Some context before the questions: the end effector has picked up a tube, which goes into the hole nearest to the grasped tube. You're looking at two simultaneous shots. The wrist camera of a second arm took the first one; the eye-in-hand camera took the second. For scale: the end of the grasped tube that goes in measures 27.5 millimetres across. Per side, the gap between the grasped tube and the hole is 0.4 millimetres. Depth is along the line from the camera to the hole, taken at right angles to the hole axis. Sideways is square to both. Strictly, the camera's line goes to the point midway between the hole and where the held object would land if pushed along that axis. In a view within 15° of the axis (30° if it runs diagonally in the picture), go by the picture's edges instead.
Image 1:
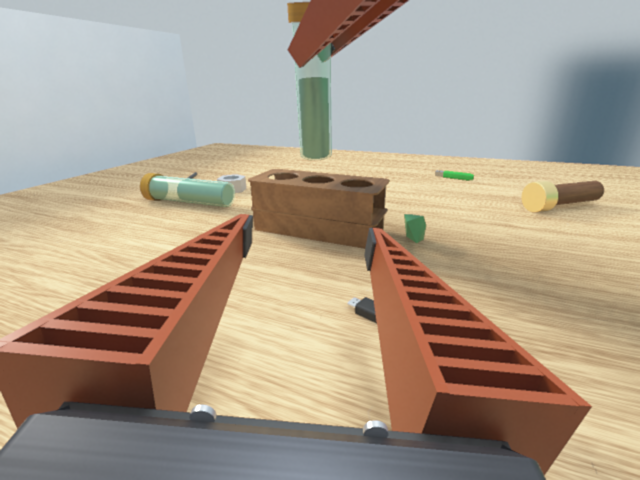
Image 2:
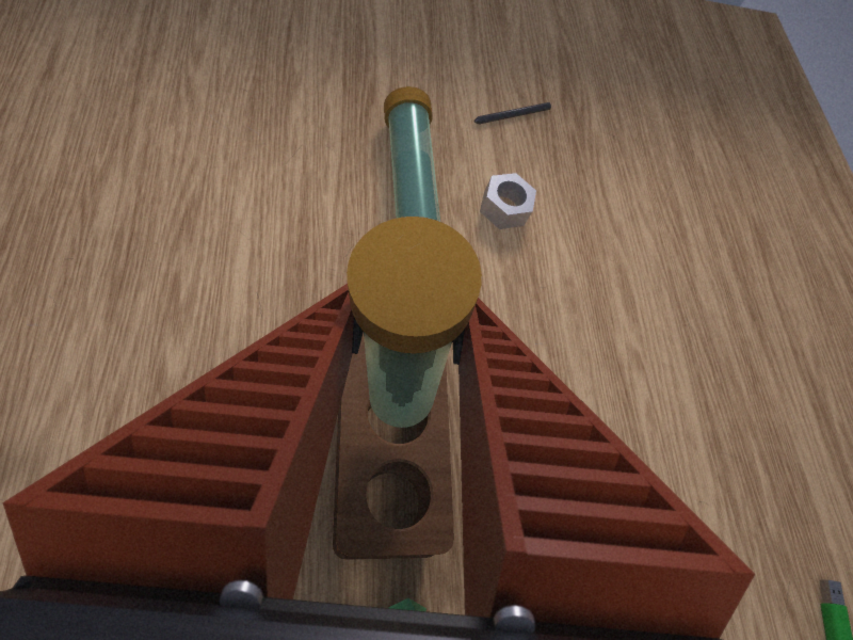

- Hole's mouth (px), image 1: [318, 179]
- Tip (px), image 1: [316, 155]
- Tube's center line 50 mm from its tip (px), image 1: [313, 94]
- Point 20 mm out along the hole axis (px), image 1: [318, 156]
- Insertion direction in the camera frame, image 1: [0.01, 0.91, 0.41]
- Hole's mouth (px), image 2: [398, 412]
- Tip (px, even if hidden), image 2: [401, 396]
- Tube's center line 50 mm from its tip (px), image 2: [405, 356]
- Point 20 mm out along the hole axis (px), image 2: [406, 399]
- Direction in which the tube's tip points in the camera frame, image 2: [-0.07, 0.39, 0.92]
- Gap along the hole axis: 21 mm
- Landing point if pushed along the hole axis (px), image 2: [394, 410]
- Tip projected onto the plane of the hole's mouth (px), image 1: [316, 179]
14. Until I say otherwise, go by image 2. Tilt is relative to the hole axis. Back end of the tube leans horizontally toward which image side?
Left
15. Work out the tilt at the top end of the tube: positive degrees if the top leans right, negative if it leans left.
-6°
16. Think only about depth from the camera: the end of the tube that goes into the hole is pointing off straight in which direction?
Away from the camera
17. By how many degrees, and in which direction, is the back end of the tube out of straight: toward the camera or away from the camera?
6°, toward the camera
